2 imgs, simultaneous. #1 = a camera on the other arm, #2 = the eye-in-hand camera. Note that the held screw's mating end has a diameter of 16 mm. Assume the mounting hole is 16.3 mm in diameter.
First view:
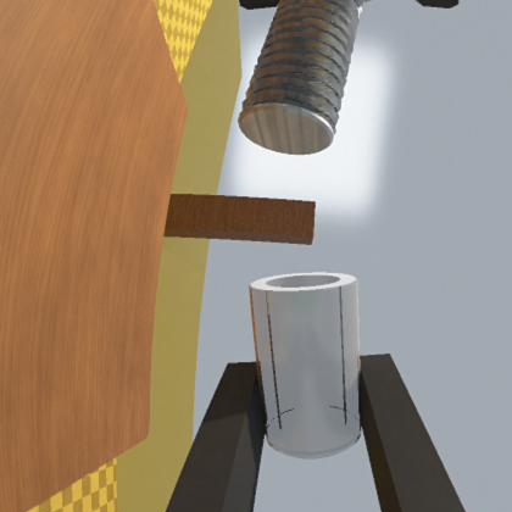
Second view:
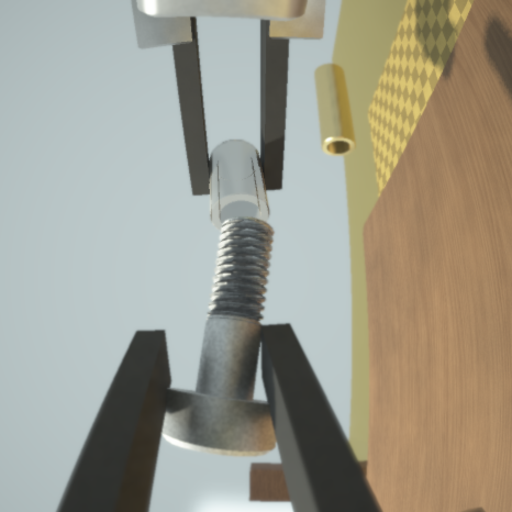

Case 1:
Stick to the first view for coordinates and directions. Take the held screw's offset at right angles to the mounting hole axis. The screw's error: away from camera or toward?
Toward the camera.
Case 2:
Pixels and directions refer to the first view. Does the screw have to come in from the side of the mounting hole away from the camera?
No
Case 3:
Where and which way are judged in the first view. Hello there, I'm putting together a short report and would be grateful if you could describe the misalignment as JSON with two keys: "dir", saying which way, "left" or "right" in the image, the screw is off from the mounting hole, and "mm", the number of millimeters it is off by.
{"dir": "left", "mm": 2}
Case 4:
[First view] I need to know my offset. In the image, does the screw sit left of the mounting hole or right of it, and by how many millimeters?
Left of it, 2 mm
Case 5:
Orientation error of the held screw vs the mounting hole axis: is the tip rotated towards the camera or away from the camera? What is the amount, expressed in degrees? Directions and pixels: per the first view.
17° towards
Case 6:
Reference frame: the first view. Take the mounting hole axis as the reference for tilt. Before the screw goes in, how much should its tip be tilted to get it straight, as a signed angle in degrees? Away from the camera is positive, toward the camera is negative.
+17°
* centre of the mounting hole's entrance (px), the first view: (303,280)
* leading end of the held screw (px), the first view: (284,134)
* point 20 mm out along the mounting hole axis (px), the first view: (298,187)
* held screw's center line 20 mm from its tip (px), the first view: (309,43)
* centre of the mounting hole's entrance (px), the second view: (240,215)
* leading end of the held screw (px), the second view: (248,227)
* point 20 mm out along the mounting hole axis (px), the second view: (243,255)
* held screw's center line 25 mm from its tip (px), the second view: (236,309)
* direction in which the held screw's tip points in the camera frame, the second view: [0.13, -0.95, 0.30]
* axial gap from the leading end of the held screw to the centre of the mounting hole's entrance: 27 mm
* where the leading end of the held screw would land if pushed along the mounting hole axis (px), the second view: (241,171)
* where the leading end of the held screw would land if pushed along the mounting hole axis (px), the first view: (292,302)
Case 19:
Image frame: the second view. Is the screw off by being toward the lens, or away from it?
Toward the lens, 22 mm.
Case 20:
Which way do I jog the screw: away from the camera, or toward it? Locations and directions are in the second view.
away
